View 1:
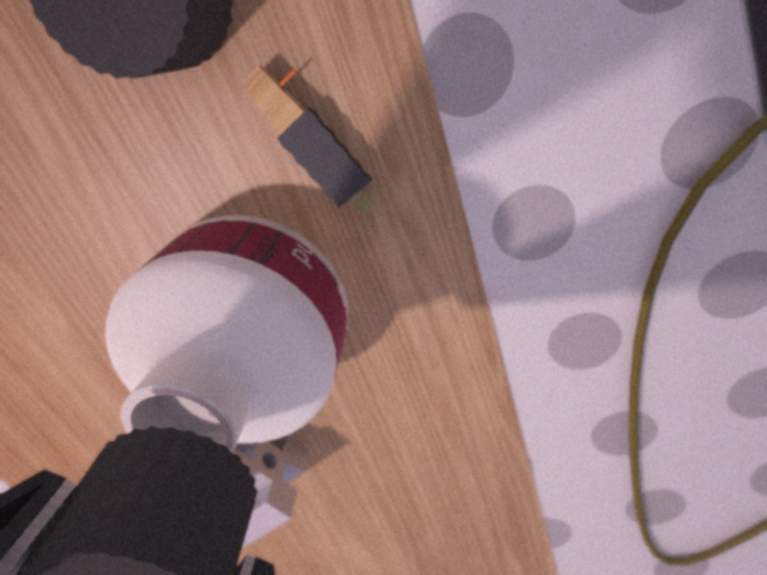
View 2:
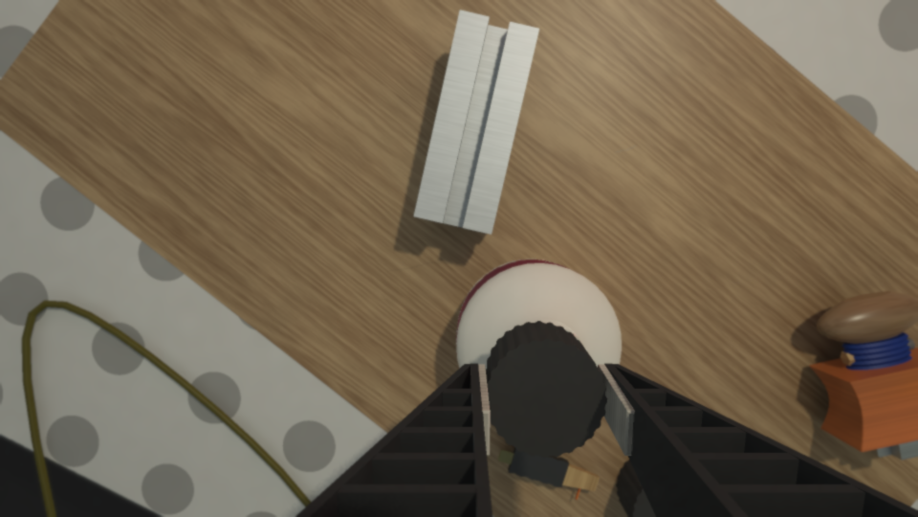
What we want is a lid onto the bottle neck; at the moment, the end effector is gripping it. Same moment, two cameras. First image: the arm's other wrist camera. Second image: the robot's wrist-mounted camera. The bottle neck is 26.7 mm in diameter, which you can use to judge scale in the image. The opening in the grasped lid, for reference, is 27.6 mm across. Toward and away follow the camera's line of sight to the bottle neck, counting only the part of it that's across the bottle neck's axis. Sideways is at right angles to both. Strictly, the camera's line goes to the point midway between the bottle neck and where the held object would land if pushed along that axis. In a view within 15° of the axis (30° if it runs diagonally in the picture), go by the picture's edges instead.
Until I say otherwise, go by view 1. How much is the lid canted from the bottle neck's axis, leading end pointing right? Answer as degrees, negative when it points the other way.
-3
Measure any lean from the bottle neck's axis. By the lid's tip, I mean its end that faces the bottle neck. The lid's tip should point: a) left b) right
b
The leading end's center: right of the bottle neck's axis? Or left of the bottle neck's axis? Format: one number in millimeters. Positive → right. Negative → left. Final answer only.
5.6
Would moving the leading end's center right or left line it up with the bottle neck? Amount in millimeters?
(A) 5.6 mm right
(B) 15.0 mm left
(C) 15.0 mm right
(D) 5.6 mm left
D
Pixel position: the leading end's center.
[178, 482]
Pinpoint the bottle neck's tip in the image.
[178, 430]
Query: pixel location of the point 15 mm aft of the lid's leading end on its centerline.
[145, 554]
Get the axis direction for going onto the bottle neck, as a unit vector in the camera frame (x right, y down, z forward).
[0.07, -0.49, 0.87]
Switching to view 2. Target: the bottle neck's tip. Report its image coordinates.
[549, 363]
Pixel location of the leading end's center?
[537, 372]
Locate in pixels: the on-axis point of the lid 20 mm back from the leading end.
[544, 393]
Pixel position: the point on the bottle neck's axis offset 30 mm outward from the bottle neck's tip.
[566, 391]
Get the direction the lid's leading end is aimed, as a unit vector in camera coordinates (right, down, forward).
[0.05, -0.09, 1.00]
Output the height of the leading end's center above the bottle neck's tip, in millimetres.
11.1 mm
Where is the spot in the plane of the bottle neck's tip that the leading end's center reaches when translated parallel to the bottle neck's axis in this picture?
[533, 363]
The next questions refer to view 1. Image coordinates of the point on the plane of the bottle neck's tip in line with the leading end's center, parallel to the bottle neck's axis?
[200, 441]
